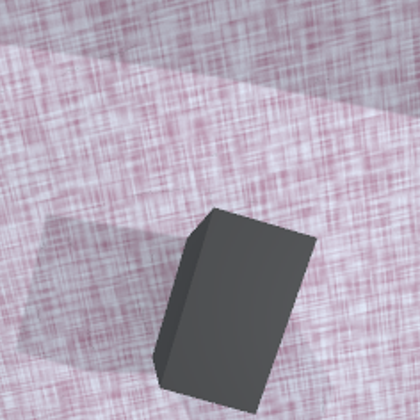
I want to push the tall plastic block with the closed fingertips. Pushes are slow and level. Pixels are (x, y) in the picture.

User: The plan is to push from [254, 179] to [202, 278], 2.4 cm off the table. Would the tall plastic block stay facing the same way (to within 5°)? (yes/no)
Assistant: no
